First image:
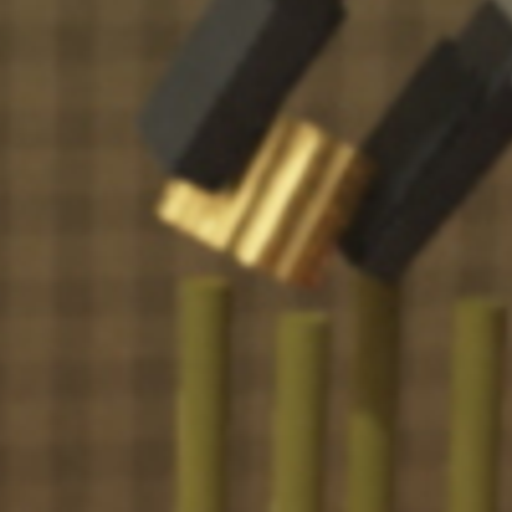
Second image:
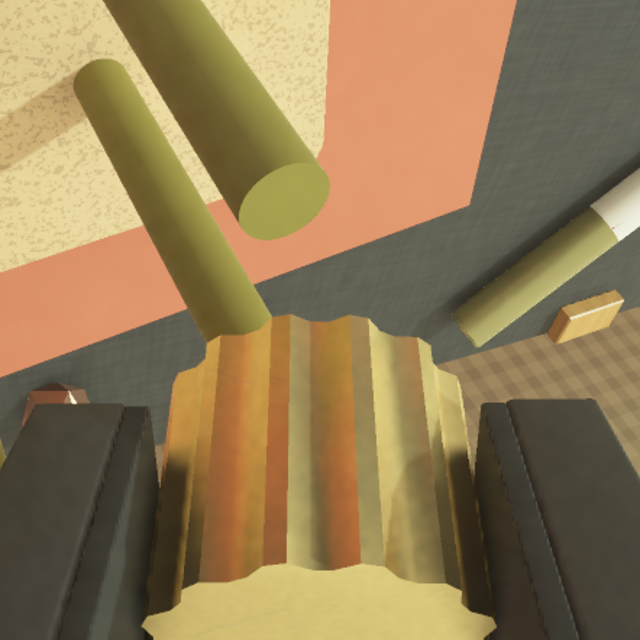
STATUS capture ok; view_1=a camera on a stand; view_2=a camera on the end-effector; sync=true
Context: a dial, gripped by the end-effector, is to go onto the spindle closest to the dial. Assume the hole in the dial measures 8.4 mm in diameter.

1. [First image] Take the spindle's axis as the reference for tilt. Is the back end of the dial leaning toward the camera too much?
No
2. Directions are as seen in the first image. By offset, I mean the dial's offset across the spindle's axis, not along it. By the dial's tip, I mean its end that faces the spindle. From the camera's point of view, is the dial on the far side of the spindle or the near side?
The near side
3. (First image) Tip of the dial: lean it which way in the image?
Right
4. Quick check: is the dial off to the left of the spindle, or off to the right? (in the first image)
It's off to the right.
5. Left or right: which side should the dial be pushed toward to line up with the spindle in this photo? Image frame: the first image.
left
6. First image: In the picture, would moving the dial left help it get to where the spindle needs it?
Yes
